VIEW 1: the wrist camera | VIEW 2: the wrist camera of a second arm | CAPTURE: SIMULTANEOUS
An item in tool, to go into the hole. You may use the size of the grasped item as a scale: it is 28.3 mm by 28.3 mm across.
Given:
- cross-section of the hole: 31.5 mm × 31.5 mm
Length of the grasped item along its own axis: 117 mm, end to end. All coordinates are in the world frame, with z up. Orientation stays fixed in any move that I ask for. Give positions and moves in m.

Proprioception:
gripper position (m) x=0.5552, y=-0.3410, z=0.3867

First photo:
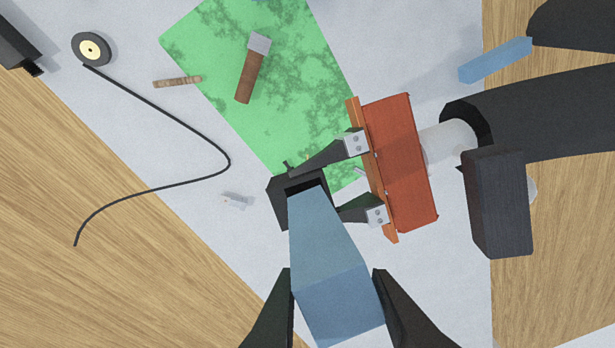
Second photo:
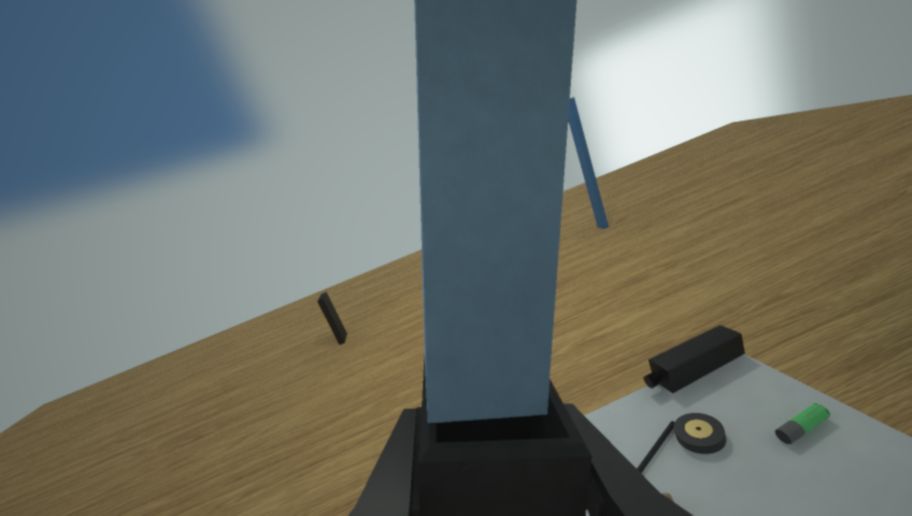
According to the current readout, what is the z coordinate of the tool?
0.3867

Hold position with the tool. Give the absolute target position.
x=0.5552, y=-0.3410, z=0.3867
